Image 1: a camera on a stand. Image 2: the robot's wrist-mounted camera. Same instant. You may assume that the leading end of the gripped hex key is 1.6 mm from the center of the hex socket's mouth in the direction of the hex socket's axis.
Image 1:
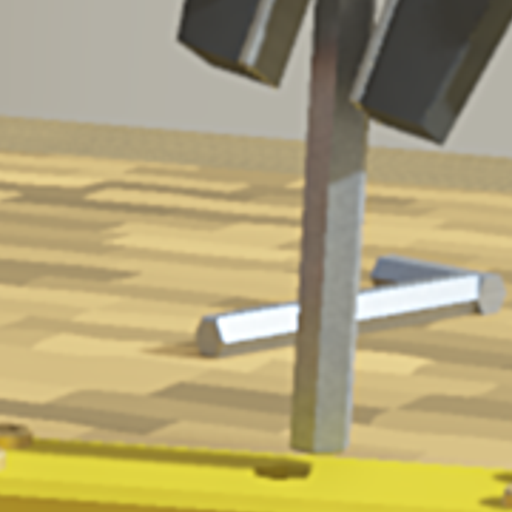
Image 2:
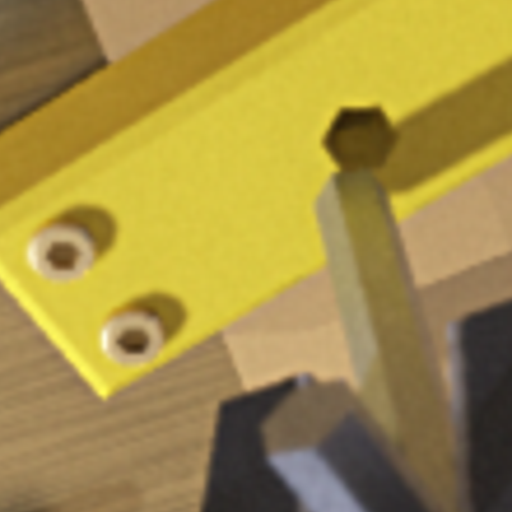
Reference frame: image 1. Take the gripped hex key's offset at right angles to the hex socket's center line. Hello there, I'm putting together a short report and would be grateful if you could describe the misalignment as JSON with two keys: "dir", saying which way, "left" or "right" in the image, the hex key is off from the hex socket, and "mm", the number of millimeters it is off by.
{"dir": "right", "mm": 3.2}

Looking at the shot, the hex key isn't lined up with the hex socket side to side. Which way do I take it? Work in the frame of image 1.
Left

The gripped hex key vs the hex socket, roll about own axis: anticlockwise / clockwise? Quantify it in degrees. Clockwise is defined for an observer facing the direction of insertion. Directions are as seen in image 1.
0°

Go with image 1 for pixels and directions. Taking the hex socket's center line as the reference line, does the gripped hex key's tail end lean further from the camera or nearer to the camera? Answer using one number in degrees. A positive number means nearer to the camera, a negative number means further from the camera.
0

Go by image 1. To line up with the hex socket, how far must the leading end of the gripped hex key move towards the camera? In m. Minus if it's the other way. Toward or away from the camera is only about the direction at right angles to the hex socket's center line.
0.0023

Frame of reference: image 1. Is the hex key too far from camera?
Yes

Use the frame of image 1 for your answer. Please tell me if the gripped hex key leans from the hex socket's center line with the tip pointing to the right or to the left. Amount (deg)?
1° left
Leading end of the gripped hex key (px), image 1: (319, 448)
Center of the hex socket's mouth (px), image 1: (281, 472)
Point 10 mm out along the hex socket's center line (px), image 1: (284, 357)
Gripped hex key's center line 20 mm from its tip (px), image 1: (332, 216)
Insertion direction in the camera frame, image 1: [0.00, 0.95, 0.33]
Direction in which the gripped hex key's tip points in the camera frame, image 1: [-0.02, 0.94, 0.33]
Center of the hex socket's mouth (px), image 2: (360, 139)
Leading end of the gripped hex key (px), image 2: (351, 199)
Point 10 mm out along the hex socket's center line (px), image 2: (382, 206)
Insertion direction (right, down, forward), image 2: [-0.19, -0.59, 0.78]
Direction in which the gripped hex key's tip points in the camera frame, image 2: [-0.17, -0.60, 0.78]
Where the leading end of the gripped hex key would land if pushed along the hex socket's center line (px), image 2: (347, 188)
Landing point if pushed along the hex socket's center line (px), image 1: (318, 467)

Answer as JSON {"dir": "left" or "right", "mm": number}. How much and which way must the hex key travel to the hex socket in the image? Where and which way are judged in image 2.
{"dir": "right", "mm": 1.9}

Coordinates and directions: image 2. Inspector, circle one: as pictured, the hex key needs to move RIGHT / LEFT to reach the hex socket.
Right

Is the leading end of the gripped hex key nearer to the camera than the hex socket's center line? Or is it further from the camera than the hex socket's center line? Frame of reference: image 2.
Further
